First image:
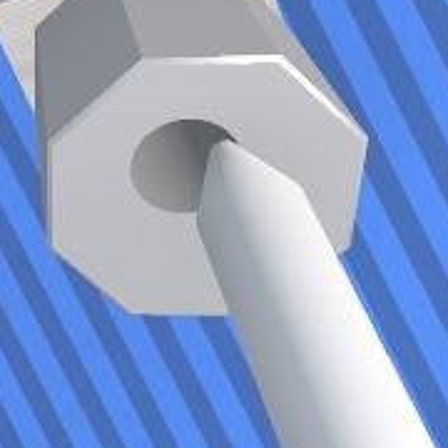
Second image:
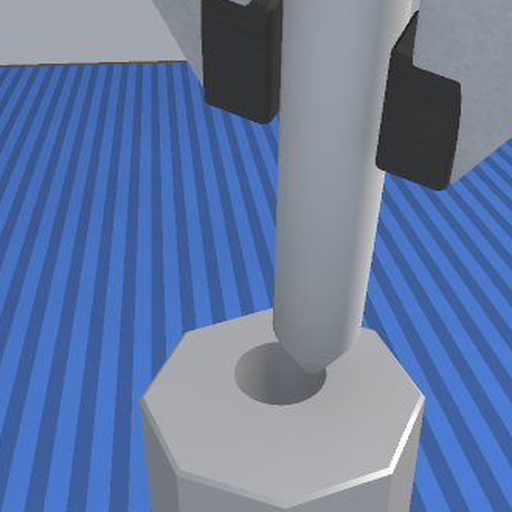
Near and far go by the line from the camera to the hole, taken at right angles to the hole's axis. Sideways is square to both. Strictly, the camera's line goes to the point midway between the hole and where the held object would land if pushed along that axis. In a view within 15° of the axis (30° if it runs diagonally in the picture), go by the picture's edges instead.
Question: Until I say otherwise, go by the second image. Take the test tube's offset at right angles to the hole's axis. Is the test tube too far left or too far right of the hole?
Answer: right
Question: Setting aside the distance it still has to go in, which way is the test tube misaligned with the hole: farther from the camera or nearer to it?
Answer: Farther
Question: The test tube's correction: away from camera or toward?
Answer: Toward the camera.
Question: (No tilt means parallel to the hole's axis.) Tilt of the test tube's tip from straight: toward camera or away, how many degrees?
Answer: Away, 15°
